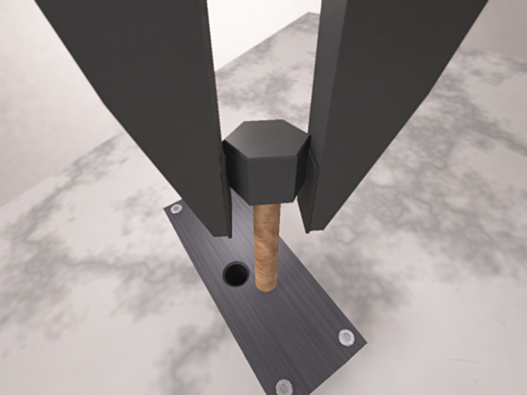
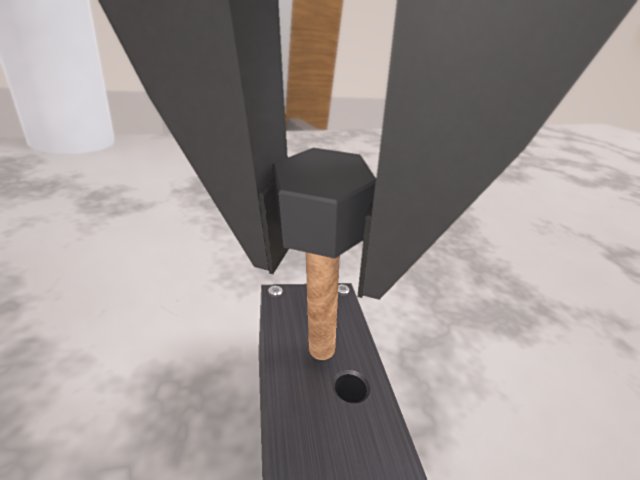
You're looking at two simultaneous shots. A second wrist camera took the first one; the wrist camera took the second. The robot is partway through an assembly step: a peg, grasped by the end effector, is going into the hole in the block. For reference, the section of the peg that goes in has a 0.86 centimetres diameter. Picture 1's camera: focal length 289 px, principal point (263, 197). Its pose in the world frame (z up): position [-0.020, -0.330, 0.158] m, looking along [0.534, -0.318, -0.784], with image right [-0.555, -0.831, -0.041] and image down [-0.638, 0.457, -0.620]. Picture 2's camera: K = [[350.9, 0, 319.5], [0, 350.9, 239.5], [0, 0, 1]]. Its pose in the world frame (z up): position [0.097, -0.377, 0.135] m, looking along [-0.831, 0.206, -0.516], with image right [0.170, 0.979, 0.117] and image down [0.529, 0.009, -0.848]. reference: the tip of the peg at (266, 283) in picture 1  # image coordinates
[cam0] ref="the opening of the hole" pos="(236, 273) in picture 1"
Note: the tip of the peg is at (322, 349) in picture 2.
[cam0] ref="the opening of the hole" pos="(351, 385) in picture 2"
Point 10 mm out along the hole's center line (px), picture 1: (233, 263)
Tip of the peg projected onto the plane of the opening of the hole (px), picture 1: (266, 286)

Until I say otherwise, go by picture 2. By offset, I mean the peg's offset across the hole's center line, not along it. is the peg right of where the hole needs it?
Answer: no

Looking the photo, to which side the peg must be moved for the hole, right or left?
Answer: Right
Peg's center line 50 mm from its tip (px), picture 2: (322, 231)
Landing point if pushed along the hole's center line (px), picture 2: (320, 356)
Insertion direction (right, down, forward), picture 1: [0.04, 0.62, 0.78]
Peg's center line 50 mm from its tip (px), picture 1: (266, 186)

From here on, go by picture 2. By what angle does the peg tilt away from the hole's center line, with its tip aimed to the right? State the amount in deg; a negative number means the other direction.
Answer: 5

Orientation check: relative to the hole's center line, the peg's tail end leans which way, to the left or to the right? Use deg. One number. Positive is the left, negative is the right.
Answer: 5
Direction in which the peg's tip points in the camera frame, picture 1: [0.00, 0.76, 0.65]

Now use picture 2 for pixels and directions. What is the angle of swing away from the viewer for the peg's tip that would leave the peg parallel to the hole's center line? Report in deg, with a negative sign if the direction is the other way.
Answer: -10

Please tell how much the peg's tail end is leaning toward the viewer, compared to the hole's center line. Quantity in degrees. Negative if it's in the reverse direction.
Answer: 10
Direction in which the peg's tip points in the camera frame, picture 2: [0.00, 0.76, 0.65]

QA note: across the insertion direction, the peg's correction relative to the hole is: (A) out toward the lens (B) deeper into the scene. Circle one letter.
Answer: A

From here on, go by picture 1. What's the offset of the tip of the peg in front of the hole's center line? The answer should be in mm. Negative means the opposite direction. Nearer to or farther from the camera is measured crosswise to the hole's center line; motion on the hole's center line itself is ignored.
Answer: 8.2

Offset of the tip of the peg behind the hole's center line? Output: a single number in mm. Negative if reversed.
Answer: -8.2

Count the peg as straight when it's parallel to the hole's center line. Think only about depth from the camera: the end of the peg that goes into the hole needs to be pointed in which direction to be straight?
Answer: Away from the camera

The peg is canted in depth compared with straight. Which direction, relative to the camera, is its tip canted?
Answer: Toward the camera
